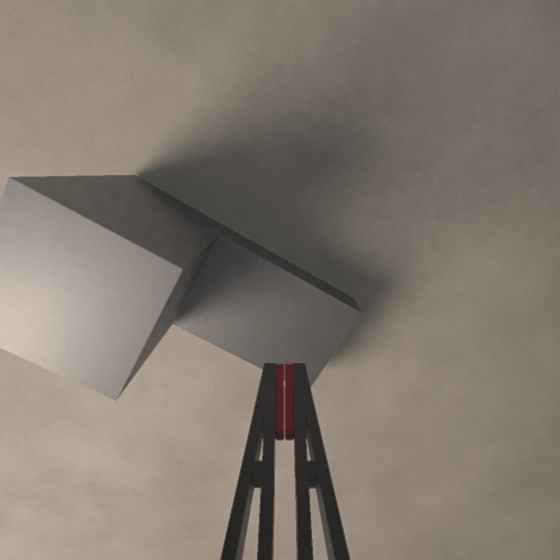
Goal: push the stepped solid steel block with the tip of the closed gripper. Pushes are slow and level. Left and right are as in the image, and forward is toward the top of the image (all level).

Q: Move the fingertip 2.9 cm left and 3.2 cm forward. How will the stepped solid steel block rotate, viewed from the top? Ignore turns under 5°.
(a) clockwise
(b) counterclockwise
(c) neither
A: b
